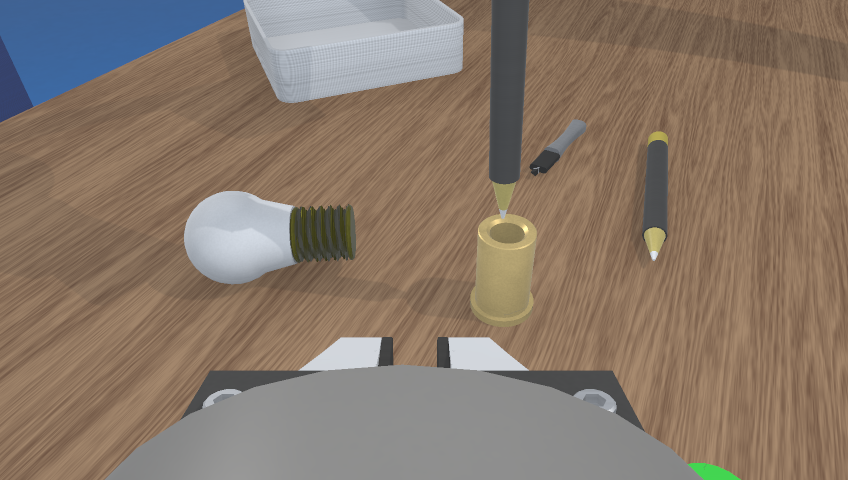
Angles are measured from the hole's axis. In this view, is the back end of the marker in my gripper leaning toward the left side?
Yes

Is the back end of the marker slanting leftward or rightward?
It slants leftward.

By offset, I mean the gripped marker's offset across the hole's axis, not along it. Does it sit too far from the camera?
No.

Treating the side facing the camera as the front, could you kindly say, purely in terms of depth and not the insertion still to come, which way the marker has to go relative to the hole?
Toward the back

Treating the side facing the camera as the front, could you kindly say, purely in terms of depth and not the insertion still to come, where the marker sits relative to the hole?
In front of it

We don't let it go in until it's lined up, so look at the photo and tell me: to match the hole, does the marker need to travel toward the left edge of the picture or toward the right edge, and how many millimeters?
Toward the right edge, 2.1 mm
